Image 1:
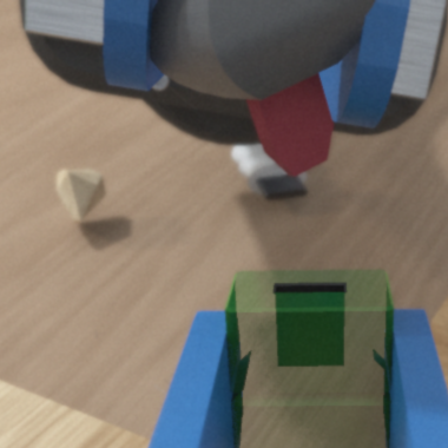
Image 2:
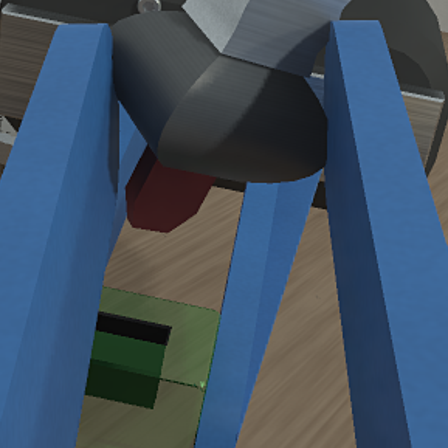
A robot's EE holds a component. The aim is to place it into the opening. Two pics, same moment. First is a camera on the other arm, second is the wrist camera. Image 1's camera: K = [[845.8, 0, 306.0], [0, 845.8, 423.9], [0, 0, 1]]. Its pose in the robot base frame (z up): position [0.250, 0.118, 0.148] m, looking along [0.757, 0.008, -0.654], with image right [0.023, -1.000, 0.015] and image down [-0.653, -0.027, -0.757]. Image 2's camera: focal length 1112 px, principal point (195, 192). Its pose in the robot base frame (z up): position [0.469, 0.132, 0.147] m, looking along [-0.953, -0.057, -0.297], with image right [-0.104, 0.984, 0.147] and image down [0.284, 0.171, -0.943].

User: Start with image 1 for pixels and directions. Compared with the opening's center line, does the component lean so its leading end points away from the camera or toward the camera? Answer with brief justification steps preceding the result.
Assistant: If it were straight, the component would be seen about 78° from end-on
It's seen about 74° from end-on
Its tail end leans 78 - 74 = 4° toward the camera, so its leading end points away from the camera
=> Away
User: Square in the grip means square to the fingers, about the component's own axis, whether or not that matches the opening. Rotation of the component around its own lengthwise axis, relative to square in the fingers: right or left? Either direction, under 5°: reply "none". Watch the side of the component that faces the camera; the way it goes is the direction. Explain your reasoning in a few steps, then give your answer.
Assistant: Across its leading end, its midline runs from (291, 176) to (324, 159)
Square in the fingers, that would run from (289, 174) to (327, 161)
So it's rolled about 28° right
=> Right
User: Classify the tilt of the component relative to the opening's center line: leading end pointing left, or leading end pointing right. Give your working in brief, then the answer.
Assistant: Leading end at (308, 167)
10 mm back along its center line: (282, 85)
If it were straight, that would be at (306, 80)
The difference has a component of 24.4 px left
At about 8.6 px/mm, that's 24.4 / 8.6 = 2.8 mm
Its tail end leans asin(2.8 / 10) = 16° that way, so its leading end points right
=> Right
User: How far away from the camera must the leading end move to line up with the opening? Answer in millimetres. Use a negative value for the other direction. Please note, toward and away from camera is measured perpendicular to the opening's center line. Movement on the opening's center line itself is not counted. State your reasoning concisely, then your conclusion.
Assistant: Image 1: leading end at (308, 167), opening at (309, 287)
Image 2: leading end at (147, 226), opening at (131, 327)
Let g be the gap along the axis, d the offset away from image 1's camera, and s the offset to the right in image 1
s ≈ 0.0 mm
In image 1 it looks 14.4 mm out along the axis: 0.94 g + 0.33 d = 14.4
In image 2 it looks 11.8 mm out along the axis: 0.8 g - 0.6 d + 0.04 s = 11.8
Solving: g = 15.1 mm, d = 0.5 mm
=> -0.5
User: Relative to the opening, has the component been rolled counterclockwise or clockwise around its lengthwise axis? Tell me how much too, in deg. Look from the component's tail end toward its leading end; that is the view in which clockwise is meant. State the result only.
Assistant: Counterclockwise, 33°
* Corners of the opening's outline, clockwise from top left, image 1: (276, 283), (344, 282), (344, 291), (274, 292)
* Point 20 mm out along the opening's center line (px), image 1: (307, 126)
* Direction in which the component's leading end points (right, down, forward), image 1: [0.30, 0.79, 0.53]
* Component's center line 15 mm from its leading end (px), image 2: (205, 118)
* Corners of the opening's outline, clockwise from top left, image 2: (98, 312), (169, 327), (165, 343), (92, 328)
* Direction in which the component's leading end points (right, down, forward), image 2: [-0.44, 0.80, 0.41]
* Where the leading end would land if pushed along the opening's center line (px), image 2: (130, 330)
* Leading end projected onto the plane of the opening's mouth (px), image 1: (310, 286)
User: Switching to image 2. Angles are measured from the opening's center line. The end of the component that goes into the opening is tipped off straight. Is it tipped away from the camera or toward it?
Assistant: toward
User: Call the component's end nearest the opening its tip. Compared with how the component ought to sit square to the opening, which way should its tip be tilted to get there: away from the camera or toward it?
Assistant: Away from the camera
